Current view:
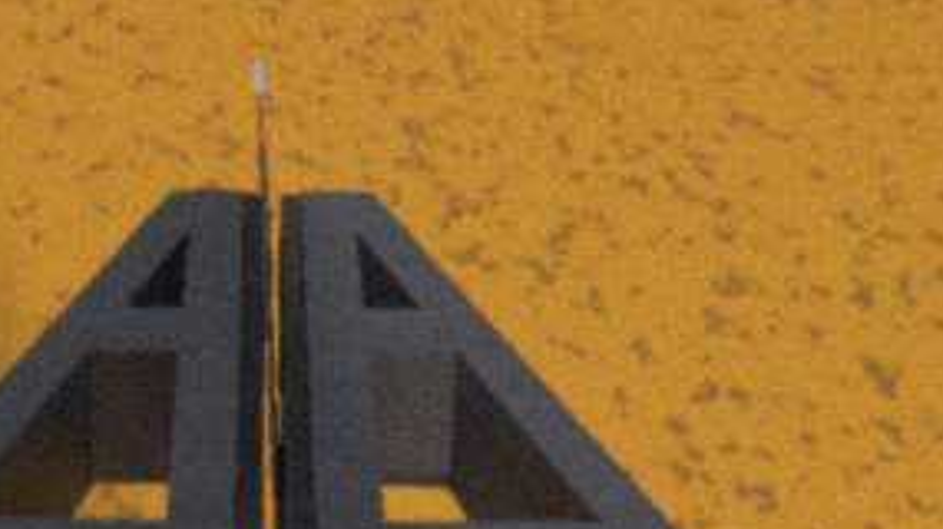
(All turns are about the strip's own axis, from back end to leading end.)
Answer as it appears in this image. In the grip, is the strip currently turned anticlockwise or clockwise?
anticlockwise

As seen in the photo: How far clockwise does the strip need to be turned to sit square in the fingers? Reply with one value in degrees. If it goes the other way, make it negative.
4
